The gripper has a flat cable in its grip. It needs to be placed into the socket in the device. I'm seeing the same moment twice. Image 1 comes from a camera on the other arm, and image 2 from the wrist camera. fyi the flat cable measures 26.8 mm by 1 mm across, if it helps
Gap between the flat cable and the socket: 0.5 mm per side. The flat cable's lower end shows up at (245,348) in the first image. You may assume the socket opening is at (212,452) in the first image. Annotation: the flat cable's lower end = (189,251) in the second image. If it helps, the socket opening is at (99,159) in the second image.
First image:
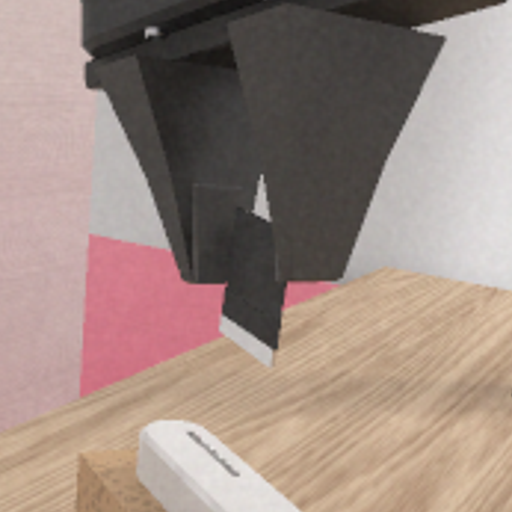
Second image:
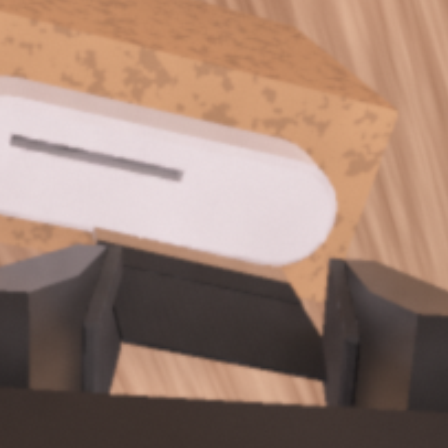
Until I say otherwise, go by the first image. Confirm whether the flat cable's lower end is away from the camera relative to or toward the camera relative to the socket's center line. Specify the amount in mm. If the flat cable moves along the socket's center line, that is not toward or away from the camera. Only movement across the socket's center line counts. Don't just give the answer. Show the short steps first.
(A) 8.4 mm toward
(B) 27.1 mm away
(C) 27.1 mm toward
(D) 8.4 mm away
The first image: leading end at (245,348), socket at (212,452)
The second image: leading end at (189,251), socket at (99,159)
Let g be the gap along the axis, d the offset away from the first image's camera, and s the offset to the right in the first image
s ≈ 4.4 mm
In the first image it looks 23.8 mm out along the axis: 0.93 g + 0.38 d = 23.8
In the second image it looks 15.1 mm out along the axis: 0.36 g - 0.8 d - 0.48 s = 15.1
Solving: g = 29.0 mm, d = -8.4 mm
Answer: A
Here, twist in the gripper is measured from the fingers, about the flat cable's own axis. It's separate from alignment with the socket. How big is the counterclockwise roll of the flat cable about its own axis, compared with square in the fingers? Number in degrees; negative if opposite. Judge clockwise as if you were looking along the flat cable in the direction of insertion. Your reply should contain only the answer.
-17
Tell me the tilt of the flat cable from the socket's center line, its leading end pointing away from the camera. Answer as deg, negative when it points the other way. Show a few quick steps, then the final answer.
If it were straight, the flat cable would be seen about 74° from end-on
It's seen about 74° from end-on
Its tail end leans 74 - 74 = 0°
Answer: 0
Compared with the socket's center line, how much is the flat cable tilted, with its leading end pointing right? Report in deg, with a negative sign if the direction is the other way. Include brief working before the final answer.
Leading end at (245,348)
20 mm back along its center line: (258,257)
If it were straight, that would be at (258,257)
The difference has a component of 0.5 px right
At about 4.71 px/mm, that's 0.5 / 4.71 = 0.1 mm
Its tail end leans asin(0.1 / 20) = 0° that way
Answer: 0
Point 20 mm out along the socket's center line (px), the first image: (222,374)
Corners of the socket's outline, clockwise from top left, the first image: (185,431), (192,430), (241,475), (234,475)
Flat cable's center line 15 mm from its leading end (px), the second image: (214,305)
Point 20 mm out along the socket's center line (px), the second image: (113,209)
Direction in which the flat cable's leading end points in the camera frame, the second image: [-0.21, -0.36, 0.91]
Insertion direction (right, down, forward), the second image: [-0.20, -0.36, 0.91]
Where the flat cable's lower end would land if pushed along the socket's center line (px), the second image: (156,173)
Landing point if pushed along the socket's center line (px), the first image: (228,467)
